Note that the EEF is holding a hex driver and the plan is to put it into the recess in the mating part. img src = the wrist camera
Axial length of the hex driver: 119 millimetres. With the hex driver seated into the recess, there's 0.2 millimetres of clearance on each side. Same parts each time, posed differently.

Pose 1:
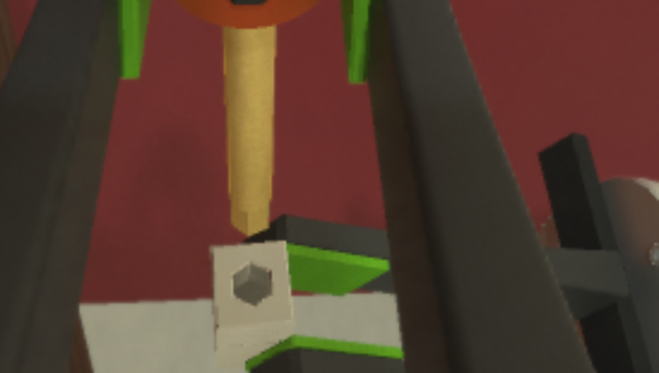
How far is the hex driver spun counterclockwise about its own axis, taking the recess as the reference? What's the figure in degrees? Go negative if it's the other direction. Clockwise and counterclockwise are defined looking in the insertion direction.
-12

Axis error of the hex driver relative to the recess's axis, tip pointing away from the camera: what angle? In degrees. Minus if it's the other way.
-2

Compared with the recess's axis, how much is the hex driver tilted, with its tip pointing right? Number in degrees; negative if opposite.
1

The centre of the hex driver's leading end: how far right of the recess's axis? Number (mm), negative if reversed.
-0.7

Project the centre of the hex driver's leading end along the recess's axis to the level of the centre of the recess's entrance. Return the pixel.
(249, 248)

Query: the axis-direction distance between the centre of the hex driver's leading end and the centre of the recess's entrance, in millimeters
14.2 mm

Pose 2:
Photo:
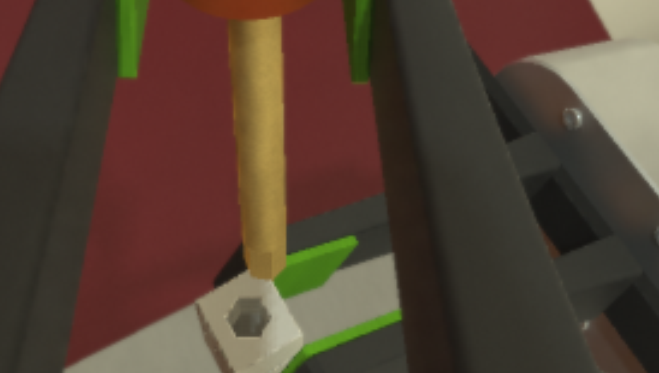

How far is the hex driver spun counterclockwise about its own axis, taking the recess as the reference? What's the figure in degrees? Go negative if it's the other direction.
-11

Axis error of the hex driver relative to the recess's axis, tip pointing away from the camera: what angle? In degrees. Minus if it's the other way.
-9

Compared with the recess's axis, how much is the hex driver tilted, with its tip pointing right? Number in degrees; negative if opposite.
-2

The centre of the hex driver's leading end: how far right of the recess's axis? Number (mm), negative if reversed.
4.2

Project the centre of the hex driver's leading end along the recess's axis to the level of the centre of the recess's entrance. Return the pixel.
(269, 295)

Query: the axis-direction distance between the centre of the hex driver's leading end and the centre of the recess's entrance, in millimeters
16.5 mm
